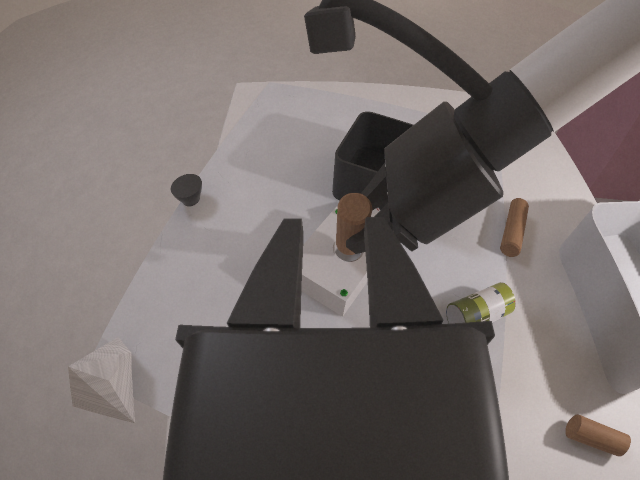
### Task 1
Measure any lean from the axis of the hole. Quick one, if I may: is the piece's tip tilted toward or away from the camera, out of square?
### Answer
Away
